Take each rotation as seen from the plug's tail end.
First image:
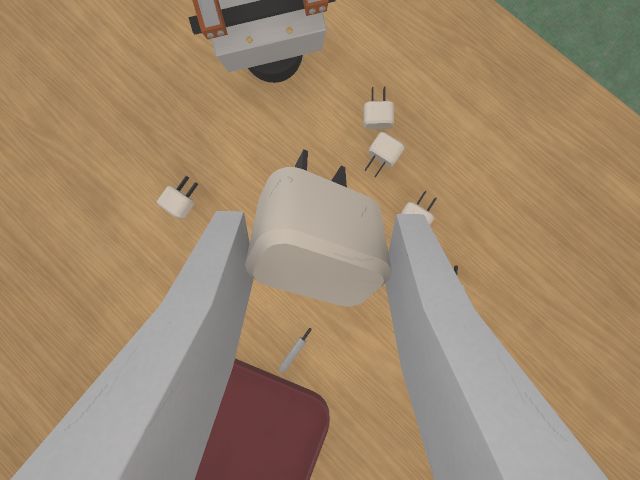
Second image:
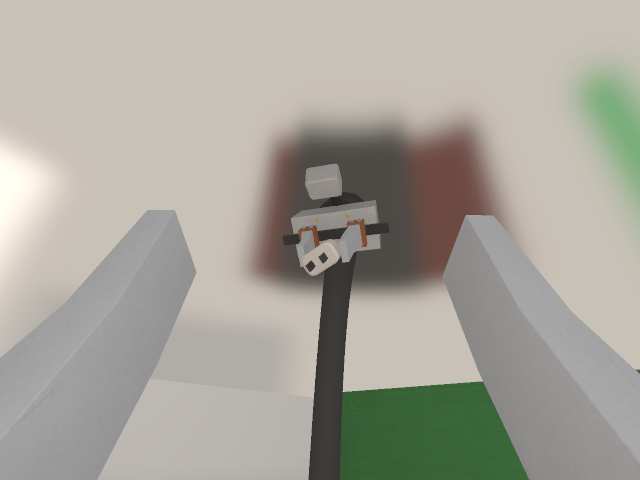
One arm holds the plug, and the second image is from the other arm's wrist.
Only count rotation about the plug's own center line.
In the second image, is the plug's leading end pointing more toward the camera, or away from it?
toward

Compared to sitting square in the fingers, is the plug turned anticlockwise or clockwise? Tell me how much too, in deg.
clockwise, 26°
